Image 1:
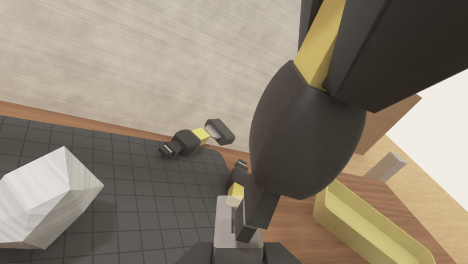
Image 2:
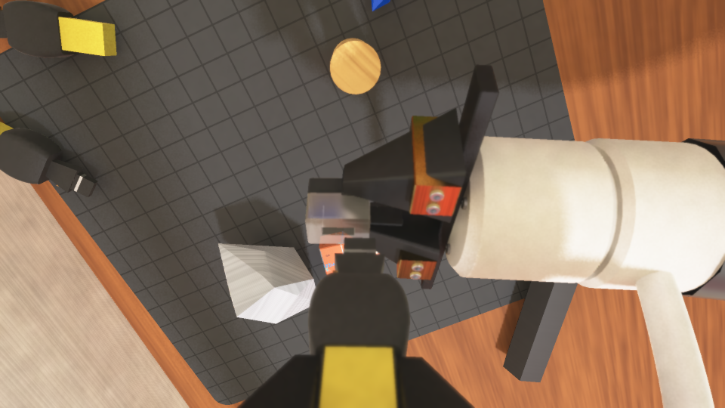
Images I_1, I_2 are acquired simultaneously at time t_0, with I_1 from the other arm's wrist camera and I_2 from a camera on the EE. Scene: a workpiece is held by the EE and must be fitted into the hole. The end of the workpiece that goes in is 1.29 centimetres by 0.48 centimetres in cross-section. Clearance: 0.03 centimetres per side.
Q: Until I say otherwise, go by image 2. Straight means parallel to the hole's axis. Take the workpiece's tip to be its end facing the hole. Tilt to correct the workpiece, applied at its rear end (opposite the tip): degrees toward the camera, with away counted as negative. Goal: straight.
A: -21°
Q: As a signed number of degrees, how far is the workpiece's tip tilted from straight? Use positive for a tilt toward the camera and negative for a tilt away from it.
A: -21°
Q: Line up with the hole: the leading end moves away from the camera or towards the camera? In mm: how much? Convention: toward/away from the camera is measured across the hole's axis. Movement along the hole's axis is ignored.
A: 0.9 mm away
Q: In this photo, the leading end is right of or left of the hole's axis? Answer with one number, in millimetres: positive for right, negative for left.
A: 9.1
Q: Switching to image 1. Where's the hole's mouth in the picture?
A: (238, 218)
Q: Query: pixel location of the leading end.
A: (241, 227)
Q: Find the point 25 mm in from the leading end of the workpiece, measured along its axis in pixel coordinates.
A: (268, 179)
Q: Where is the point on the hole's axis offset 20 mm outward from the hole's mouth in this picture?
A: (238, 182)
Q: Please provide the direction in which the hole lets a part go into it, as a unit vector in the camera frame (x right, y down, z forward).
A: [0.00, 0.85, 0.53]
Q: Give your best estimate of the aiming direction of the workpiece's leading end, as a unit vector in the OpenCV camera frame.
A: [-0.36, 0.81, 0.47]
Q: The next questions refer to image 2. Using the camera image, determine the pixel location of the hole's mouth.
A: (338, 231)
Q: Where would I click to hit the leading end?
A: (359, 242)
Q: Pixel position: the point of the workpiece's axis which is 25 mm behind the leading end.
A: (359, 282)
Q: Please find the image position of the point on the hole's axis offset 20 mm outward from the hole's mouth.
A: (336, 273)
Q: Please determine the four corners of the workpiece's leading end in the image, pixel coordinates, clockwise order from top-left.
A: (345, 237), (374, 238), (374, 247), (345, 246)
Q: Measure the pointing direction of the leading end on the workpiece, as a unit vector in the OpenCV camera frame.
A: [0.00, -0.52, 0.86]
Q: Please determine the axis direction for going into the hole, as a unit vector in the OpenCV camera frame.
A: [-0.01, -0.79, 0.62]
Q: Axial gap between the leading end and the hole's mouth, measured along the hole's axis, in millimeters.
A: 5.8 mm
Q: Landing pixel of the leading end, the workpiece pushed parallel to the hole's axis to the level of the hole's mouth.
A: (359, 230)
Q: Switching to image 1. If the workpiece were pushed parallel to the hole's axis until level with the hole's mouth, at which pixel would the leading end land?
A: (240, 237)
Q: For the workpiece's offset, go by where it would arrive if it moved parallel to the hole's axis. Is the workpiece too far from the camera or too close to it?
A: Too close to the camera, by 9.1 mm.
